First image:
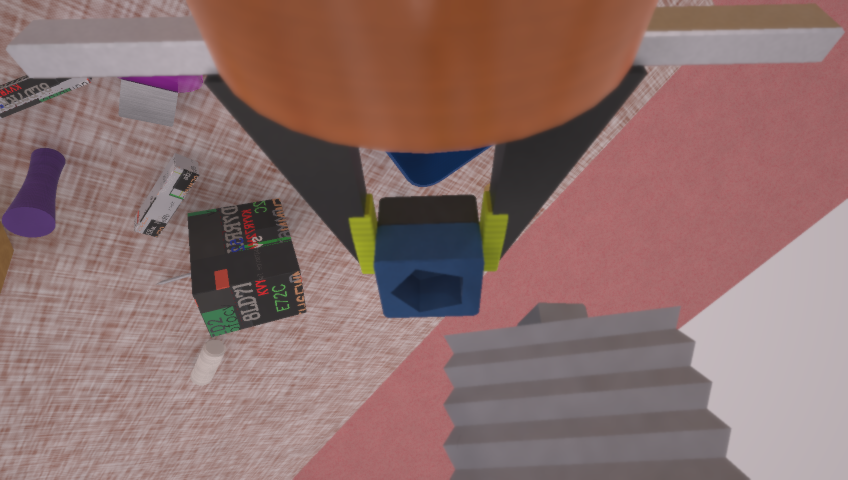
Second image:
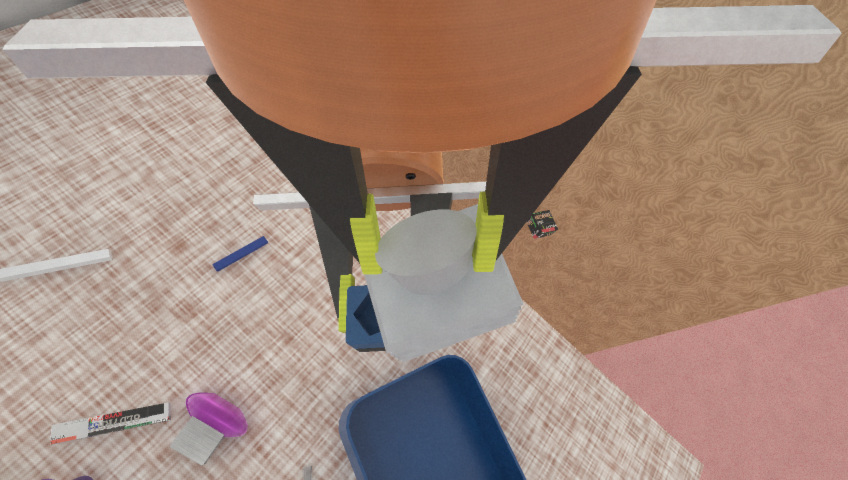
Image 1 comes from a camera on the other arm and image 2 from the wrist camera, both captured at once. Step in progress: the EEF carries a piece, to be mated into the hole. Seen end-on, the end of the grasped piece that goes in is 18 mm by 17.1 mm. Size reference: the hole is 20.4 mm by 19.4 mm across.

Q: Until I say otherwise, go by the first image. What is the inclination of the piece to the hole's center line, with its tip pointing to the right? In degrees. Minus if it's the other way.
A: 2
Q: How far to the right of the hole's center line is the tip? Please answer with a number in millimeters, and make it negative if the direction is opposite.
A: 31
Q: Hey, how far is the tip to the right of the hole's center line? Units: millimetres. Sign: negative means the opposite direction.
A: 31
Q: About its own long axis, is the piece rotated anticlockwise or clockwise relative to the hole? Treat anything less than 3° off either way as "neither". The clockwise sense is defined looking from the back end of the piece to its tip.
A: anticlockwise
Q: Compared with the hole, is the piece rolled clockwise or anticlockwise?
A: anticlockwise
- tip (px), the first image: (553,318)
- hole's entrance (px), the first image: (430,291)
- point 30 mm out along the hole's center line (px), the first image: (432,404)
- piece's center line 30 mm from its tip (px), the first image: (577,446)
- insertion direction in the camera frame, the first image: [-0.01, -0.75, 0.66]
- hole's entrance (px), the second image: (376,312)
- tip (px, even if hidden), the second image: (444,302)
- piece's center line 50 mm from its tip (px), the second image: (433,266)
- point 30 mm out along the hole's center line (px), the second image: (362,295)
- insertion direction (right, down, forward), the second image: [0.07, 0.39, 0.92]
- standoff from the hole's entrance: 9 mm
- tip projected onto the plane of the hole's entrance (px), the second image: (445,307)
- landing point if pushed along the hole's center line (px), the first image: (546,287)
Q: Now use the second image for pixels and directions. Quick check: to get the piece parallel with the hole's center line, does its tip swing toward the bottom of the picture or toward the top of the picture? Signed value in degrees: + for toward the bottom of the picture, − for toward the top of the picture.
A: 1
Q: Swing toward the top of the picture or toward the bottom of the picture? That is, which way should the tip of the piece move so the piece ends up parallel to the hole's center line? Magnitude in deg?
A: down, 1°
